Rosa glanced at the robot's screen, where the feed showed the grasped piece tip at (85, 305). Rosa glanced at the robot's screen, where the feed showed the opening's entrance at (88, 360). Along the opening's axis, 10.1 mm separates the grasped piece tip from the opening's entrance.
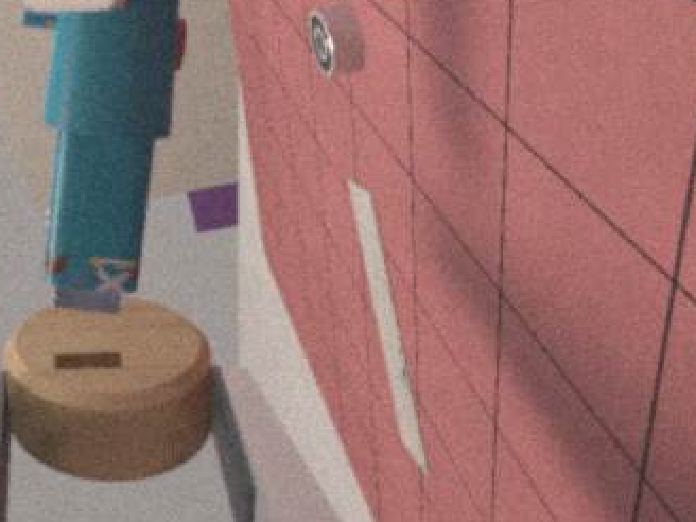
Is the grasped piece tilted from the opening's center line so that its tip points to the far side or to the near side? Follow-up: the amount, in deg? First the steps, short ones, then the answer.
If it were straight, the grasped piece would be seen about 63° from end-on
It's seen about 65° from end-on
Its rear end leans 65 - 63 = 2° to the far side, so its tip points to the near side
Final answer: 2° to the near side

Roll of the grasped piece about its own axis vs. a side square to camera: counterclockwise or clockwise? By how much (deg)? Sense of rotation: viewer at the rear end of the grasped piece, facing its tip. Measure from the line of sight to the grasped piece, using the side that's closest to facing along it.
4° counterclockwise

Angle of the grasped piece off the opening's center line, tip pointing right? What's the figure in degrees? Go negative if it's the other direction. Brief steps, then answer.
Tip at (85, 305)
50 mm back along its center line: (114, 44)
If it were straight, that would be at (74, 44)
The difference has a component of 40.4 px right
At about 5.61 px/mm, that's 40.4 / 5.61 = 7.2 mm
Its rear end leans asin(7.2 / 50) = 8° that way, so its tip points left
Final answer: -8

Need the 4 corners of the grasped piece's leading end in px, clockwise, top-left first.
(55, 297), (115, 303), (117, 314), (55, 307)

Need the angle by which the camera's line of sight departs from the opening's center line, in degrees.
59

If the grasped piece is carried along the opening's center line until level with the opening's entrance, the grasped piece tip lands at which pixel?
(88, 354)

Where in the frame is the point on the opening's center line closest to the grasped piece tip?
(85, 311)
